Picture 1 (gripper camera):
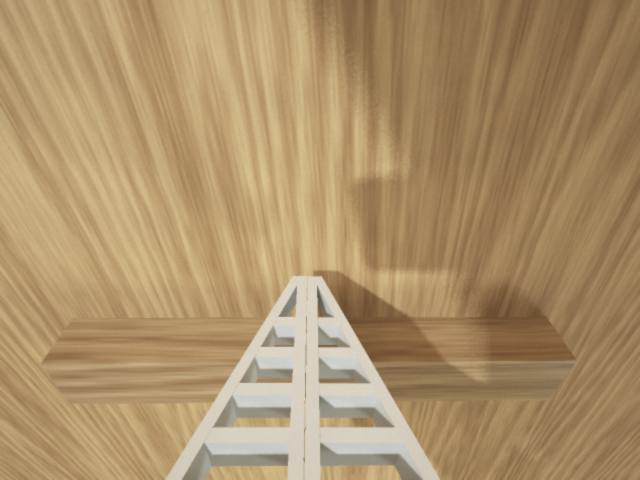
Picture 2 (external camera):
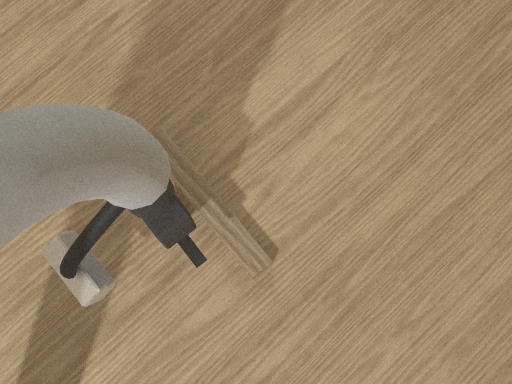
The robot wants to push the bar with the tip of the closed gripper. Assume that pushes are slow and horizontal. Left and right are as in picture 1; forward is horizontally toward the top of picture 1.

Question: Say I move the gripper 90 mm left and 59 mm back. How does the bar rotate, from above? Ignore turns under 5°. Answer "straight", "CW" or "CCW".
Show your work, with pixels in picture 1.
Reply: The push goes from (307, 284) to (86, 395).
In picture 1, it goes mostly left.
The center of mass is at (313, 359). Projected to the push's height, it's at (313, 367).
The push's line passes above the center of mass.
Pushing left, above the center of mass, turns it counterclockwise.
Answer: CCW

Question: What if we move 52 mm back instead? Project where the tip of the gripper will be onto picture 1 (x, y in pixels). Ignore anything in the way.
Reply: (309, 381)

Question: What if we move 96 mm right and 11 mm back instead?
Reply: (595, 305)
